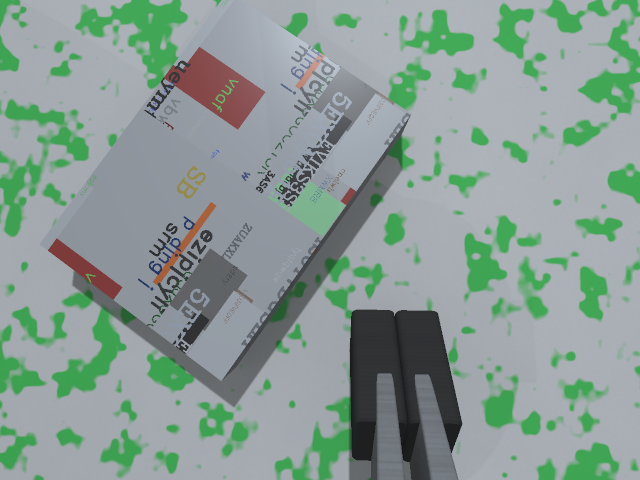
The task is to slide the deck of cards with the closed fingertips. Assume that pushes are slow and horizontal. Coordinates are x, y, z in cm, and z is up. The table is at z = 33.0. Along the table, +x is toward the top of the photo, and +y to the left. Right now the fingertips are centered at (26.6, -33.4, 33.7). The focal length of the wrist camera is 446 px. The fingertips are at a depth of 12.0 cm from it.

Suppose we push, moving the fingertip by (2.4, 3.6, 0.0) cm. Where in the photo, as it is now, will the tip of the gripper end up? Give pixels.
(259, 242)

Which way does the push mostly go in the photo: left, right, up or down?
left

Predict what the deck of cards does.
It slides, and turns clockwise by about 15° (seen from above).
